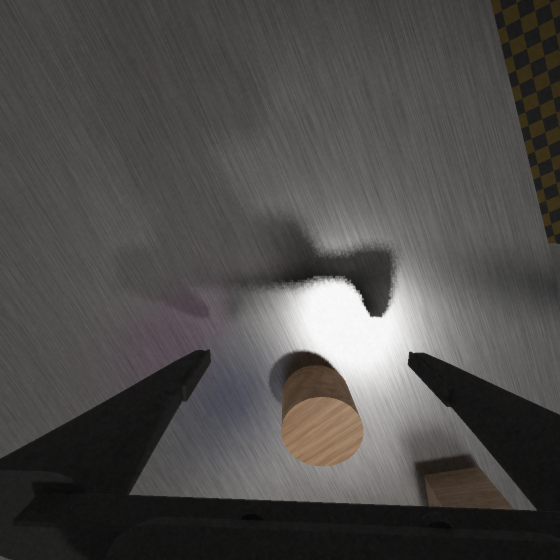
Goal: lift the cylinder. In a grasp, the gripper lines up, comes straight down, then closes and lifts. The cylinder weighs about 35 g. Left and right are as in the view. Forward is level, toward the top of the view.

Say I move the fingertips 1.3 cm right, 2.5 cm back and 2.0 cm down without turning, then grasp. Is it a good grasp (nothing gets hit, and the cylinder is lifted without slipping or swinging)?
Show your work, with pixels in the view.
Open fingertips: [242, 375] and [407, 378]
Their height above the table: 1.4 cm
Way in: clear.
The fingers overlap it by 1.8 cm from their tips.
They only catch its edge, so the first finger pushes it aside.
Answer: No
